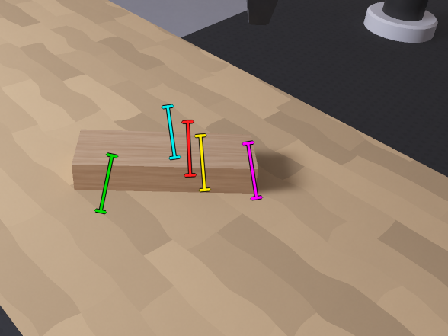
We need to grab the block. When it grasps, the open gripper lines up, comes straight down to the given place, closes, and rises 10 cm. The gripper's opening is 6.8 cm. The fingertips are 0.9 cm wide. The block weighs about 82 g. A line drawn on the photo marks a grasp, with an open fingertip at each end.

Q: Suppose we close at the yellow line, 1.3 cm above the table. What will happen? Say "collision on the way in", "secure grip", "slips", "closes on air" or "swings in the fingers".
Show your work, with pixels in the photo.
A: Open fingertips: (200, 135) and (204, 189)
Way in: clear.
The fingers overlap it by 1.1 cm from their tips.
Width at the pads: 4.4 cm
Once gripped, the pads press on it head-on.
Weight: about 82 g
Center of mass: (166, 160), 2.7 cm horizontally from the middle of where it's gripped
The pads can hold that.
Answer: secure grip
